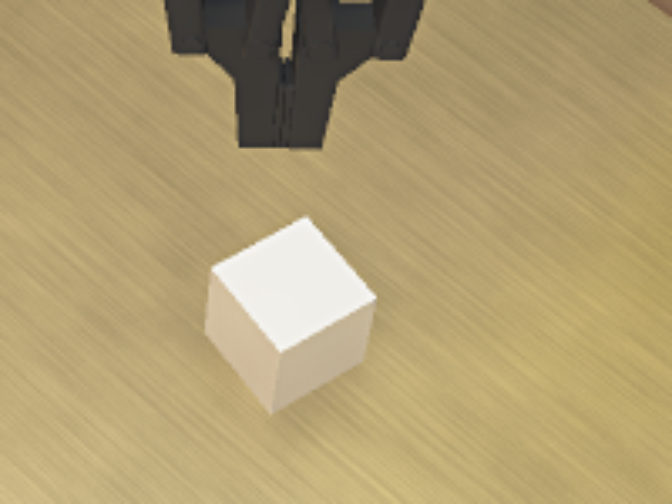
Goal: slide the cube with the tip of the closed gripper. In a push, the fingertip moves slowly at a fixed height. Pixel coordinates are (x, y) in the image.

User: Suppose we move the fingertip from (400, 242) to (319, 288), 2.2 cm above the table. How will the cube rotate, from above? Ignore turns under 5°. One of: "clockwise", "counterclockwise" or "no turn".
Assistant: no turn
